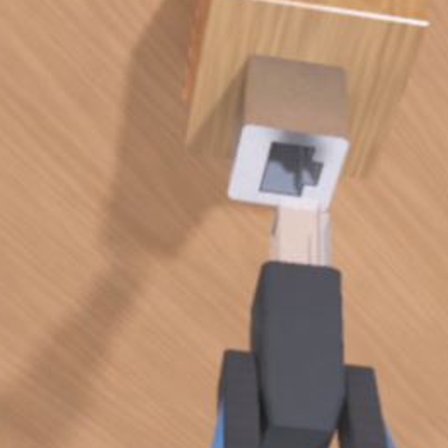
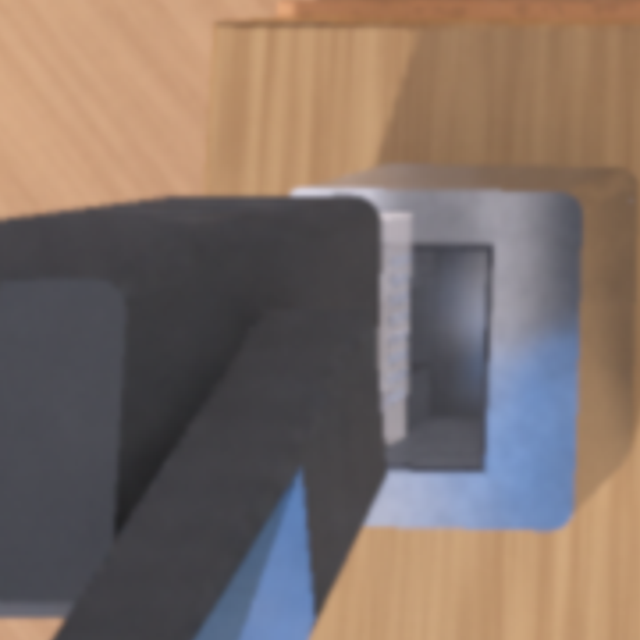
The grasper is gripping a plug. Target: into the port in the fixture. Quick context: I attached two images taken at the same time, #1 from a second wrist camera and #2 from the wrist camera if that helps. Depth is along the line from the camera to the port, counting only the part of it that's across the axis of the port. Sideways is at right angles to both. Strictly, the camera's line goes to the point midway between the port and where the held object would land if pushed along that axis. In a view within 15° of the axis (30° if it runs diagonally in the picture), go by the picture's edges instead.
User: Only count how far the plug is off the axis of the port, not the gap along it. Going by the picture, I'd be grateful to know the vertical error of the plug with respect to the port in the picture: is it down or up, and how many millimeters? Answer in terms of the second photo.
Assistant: Up, 3.5 mm
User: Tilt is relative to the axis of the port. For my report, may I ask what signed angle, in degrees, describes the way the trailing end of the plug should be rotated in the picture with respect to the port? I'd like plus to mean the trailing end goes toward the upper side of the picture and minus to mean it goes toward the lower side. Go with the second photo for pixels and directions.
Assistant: -3°
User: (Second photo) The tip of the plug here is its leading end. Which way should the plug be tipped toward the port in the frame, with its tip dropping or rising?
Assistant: rising
